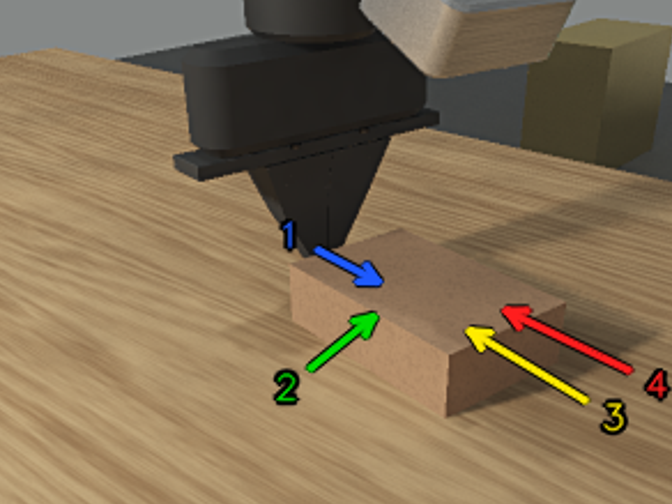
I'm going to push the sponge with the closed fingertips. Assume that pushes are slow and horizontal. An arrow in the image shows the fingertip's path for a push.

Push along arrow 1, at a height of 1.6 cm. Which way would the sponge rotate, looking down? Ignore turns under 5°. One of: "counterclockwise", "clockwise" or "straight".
straight
